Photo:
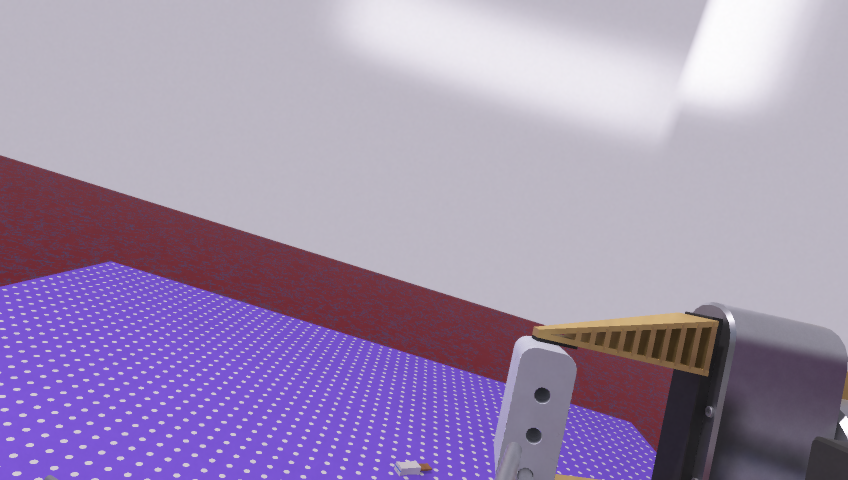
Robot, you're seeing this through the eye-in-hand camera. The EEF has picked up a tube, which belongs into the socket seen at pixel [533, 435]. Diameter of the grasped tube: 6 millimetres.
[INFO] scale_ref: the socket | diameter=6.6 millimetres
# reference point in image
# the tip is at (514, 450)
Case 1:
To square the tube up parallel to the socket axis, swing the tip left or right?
left
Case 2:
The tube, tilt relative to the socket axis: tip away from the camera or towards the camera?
away
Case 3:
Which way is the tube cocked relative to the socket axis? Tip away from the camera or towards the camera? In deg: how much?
7° away
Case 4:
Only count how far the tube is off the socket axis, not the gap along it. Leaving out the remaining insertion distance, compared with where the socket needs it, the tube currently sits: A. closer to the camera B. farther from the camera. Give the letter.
A
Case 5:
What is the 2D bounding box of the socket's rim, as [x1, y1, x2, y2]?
[526, 428, 541, 443]
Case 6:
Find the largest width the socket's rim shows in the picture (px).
16
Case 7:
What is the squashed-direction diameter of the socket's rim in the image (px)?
15
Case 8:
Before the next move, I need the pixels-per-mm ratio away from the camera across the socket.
2.4
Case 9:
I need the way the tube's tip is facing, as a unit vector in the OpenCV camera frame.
[0.24, 0.15, 0.96]
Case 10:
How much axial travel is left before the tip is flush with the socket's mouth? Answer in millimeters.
25.4 mm
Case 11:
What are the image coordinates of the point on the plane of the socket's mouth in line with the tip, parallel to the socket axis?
(510, 429)
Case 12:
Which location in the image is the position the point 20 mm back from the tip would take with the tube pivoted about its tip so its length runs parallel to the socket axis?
(517, 470)
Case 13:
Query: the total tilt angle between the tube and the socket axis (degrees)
9
